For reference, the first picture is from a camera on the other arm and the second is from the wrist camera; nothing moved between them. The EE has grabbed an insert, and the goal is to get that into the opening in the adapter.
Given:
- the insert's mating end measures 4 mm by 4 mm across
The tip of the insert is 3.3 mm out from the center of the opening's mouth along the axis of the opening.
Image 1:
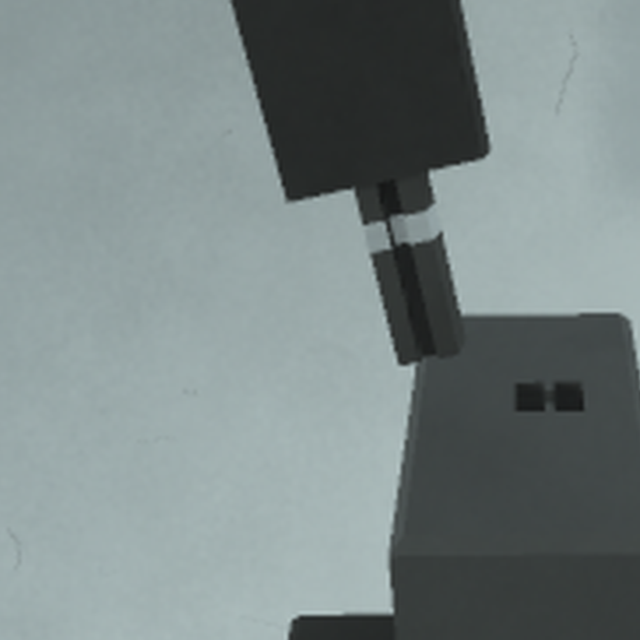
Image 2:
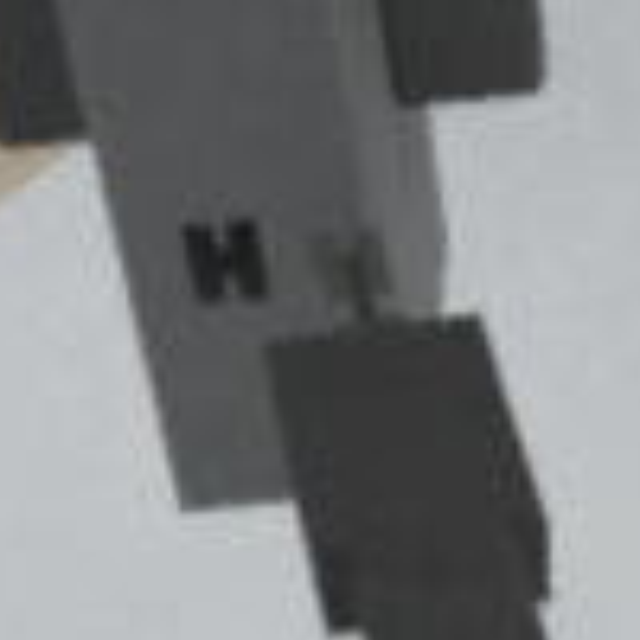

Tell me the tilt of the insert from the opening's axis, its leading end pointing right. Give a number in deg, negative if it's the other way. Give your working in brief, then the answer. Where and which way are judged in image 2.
Leading end at [346, 262]
30 mm back along its center line: [440, 593]
If it were straight, that would be at [305, 507]
The difference has a component of 154.0 px right
At about 20.36 px/mm, that's 154.0 / 20.36 = 7.6 mm
Its tail end leans asin(7.6 / 30) = 15° that way, so its leading end points left
=> -15
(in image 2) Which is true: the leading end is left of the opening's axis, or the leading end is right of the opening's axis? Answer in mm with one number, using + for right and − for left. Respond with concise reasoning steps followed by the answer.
Leading end at [346, 262], opening at [226, 262]
Gap along the axis ≈ 3.3 mm
Pushed straight in, it lands at [350, 240]
Its miss has a component of 117.6 px right
Scale that way ≈ 17.67 px/mm
Offset = 117.6 / 17.67 = 6.7 mm
=> 6.7
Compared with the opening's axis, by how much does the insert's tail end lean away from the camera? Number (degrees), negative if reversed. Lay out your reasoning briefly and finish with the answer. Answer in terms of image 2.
Leading end at [346, 262]
30 mm back along its center line: [440, 593]
If it were straight, that would be at [305, 507]
The difference has a component of 53.5 px away from the camera
At about 18.83 px/mm, that's 53.5 / 18.83 = 2.8 mm
Its tail end leans asin(2.8 / 30) = 5° that way, so its leading end points towards the camera
=> 5
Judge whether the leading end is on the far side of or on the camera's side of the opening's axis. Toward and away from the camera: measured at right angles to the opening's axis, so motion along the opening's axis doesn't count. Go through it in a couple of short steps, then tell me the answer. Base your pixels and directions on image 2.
Image 2: leading end at [346, 262], opening at [226, 262]
Image 1: leading end at [433, 353], opening at [549, 396]
Let g be the gap along the axis, d the offset away from image 2's camera, and s the offset to the right in image 2
s ≈ 6.7 mm
In image 2 it looks -2.3 mm out along the axis: 0.38 g + 0.92 d - 0.05 s = -2.3
In image 1 it looks 2.7 mm out along the axis: 0.91 g + 0.39 d + 0.16 s = 2.7
Solving: g = 3.3 mm, d = -3.5 mm
=> camera's side
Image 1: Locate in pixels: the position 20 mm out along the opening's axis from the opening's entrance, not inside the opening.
[548, 64]
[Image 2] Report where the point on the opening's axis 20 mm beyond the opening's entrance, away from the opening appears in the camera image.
[187, 412]
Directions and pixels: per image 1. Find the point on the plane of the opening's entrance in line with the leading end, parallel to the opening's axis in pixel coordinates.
[436, 401]
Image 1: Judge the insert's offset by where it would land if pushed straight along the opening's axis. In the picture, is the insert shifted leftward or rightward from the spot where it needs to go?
It's shifted leftward.
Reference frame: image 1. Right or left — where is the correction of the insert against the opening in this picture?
Right
